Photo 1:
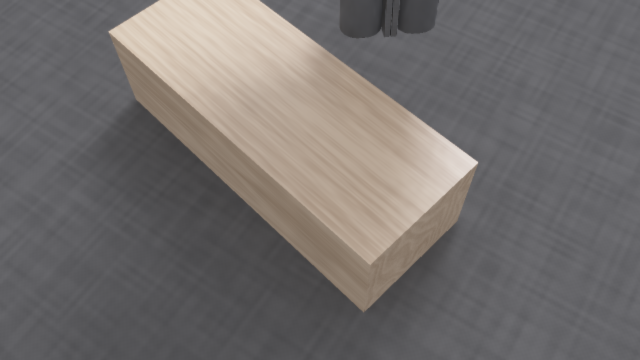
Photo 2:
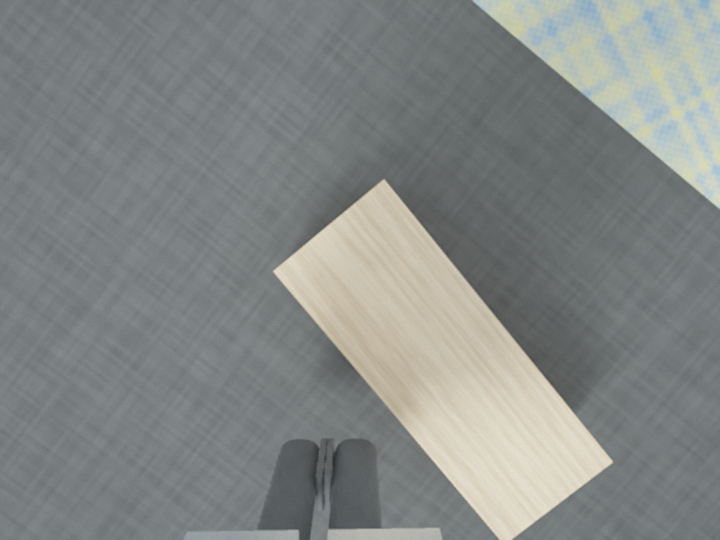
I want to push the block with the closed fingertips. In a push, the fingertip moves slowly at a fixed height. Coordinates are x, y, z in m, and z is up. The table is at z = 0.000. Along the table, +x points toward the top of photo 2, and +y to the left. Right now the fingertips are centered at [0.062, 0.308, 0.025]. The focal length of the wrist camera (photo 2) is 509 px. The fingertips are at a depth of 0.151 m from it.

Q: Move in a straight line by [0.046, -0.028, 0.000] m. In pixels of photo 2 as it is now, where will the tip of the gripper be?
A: [423, 301]

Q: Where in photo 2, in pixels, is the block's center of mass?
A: [437, 354]

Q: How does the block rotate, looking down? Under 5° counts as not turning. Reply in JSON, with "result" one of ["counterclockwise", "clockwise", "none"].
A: {"result": "clockwise"}

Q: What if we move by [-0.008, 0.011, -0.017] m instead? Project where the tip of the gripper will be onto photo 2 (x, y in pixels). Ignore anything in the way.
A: [298, 452]
